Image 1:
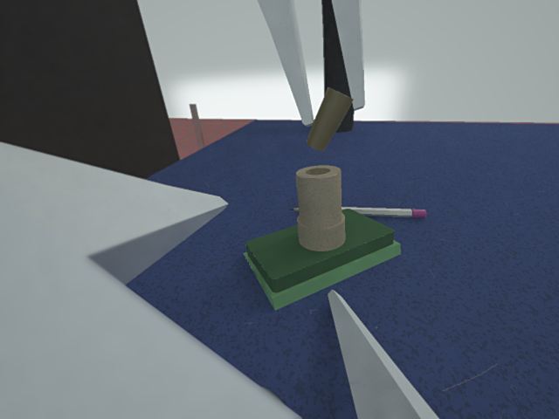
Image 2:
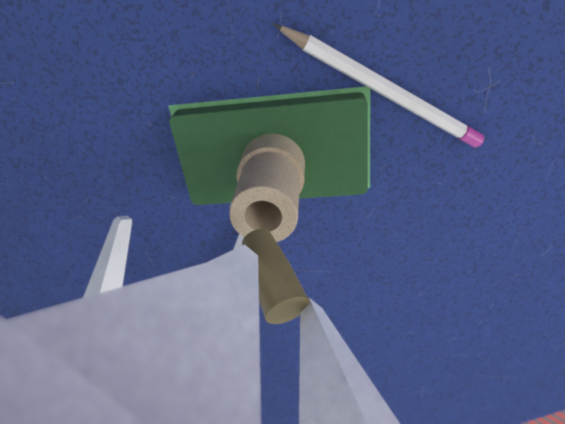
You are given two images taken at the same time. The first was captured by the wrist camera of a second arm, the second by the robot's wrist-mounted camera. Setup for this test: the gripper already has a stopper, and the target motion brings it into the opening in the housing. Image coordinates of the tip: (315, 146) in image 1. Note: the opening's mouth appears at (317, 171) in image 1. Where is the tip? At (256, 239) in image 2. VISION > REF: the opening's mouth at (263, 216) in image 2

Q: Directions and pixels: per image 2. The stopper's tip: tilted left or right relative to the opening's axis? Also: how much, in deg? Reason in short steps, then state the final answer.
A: Tip at (256, 239)
30 mm back along its center line: (286, 307)
If it were straight, that would be at (245, 296)
The difference has a component of 42.7 px right
At about 3.1 px/mm, that's 42.7 / 3.1 = 13.8 mm
Its rear end leans asin(13.8 / 30) = 27° that way, so its tip points left
Final answer: 27° left

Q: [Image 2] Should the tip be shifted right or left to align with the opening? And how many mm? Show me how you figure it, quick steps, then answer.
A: Tip at (256, 239), opening at (263, 216)
Gap along the axis ≈ 15.4 mm
Pushed straight in, it lands at (261, 216)
Its miss has a component of 2.1 px left
Scale that way ≈ 2.46 px/mm
Offset = 2.1 / 2.46 = 0.9 mm
Final answer: 0.9 mm right

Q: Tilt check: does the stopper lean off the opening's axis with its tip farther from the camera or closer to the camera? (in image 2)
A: Closer

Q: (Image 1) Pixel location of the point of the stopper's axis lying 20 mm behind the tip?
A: (330, 113)

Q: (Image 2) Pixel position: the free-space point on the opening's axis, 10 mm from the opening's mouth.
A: (260, 231)

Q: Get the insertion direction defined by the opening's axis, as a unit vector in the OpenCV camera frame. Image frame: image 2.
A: [0.07, -0.55, 0.83]

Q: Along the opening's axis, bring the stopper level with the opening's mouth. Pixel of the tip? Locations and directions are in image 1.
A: (316, 171)

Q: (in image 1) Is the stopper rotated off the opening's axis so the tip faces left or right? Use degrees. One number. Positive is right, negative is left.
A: -29

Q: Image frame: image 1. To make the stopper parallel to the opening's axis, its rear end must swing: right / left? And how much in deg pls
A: 29° left

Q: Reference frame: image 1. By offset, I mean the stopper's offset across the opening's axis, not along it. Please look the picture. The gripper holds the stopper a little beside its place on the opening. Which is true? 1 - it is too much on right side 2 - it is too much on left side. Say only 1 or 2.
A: 2

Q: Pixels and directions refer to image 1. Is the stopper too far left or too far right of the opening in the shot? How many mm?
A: Left, 0.8 mm
